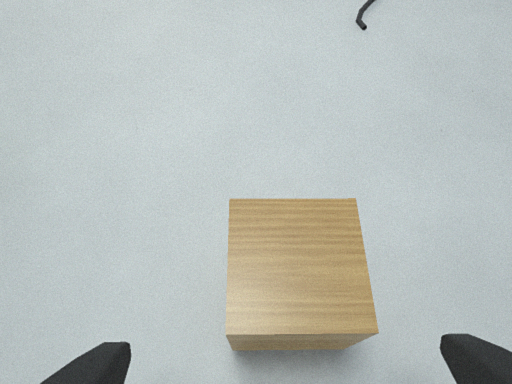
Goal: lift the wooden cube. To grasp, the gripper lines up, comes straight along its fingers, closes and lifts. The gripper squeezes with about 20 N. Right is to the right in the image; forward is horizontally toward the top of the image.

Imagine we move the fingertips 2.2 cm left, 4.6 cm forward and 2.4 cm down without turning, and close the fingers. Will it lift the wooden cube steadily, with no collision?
No

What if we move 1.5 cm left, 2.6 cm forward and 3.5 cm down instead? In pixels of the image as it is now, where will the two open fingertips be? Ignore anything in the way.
(128, 285) and (343, 280)

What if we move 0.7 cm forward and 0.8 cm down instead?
(142, 328) and (422, 322)

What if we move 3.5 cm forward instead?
(149, 230) and (412, 225)

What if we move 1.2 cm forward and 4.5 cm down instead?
(169, 329) and (380, 324)

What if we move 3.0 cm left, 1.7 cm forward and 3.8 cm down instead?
(88, 311) and (306, 306)
